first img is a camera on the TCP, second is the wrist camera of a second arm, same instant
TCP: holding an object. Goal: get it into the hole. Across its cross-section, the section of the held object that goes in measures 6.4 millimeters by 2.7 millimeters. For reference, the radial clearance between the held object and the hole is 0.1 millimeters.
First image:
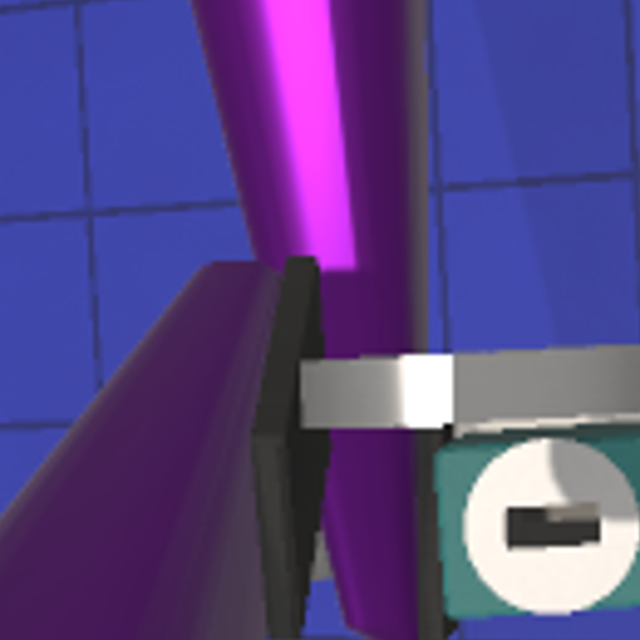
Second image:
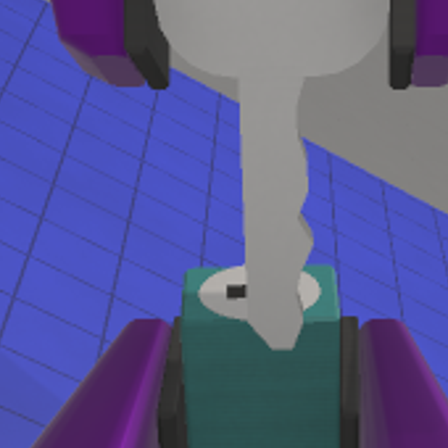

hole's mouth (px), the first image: (552, 526)
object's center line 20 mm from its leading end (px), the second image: (277, 147)
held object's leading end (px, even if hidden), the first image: (511, 374)
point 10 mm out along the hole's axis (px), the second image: (256, 202)
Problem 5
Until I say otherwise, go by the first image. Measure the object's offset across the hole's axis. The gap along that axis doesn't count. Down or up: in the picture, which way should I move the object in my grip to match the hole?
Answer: down
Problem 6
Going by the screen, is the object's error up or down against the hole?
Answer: The error is up on the screen.
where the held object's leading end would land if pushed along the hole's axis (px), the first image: (511, 373)
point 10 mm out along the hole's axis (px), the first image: (547, 536)
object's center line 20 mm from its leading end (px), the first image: (497, 379)
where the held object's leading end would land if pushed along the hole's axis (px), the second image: (282, 343)
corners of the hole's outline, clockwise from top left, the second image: (227, 285), (292, 283), (292, 297), (226, 299)
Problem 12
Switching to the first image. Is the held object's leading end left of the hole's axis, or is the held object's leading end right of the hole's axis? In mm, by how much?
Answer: 2.9 mm left
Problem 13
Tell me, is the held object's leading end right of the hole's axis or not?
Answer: no
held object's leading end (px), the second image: (282, 342)
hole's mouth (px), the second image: (259, 291)
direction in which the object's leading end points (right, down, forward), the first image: [0.00, -0.02, 1.00]
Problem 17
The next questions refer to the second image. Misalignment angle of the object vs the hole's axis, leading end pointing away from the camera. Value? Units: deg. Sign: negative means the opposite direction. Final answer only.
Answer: 0.0
